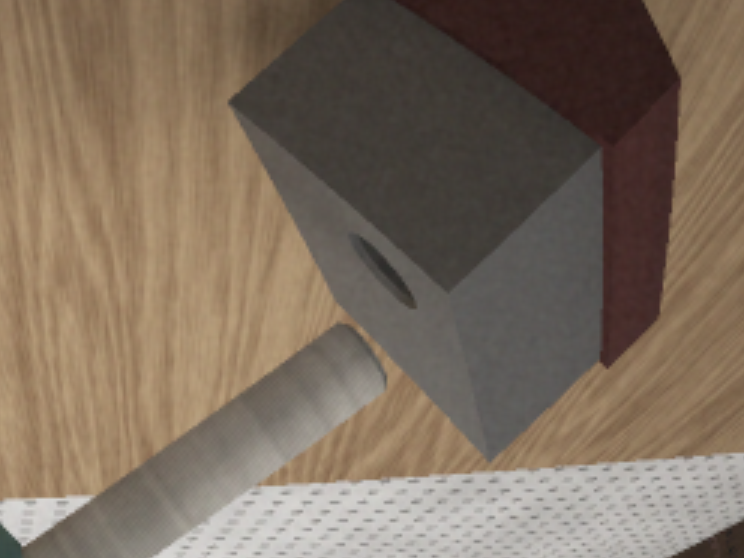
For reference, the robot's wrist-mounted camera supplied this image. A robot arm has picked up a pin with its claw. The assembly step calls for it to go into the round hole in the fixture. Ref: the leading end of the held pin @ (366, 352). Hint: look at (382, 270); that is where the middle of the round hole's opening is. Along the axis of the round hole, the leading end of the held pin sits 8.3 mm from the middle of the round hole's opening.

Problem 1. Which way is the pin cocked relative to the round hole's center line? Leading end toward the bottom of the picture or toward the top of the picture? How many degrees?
5° down
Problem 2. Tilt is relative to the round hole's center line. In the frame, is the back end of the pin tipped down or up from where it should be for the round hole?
up
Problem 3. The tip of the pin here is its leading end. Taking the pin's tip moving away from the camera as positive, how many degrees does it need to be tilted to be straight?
-3°
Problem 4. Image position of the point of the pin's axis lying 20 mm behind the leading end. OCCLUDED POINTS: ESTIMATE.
(243, 442)
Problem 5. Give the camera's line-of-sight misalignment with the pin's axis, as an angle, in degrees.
79
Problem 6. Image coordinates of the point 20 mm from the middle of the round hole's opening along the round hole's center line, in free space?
(267, 372)
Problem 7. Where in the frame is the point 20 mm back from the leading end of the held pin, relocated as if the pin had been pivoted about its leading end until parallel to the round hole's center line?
(251, 453)
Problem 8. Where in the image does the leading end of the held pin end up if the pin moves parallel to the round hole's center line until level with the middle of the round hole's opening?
(412, 310)
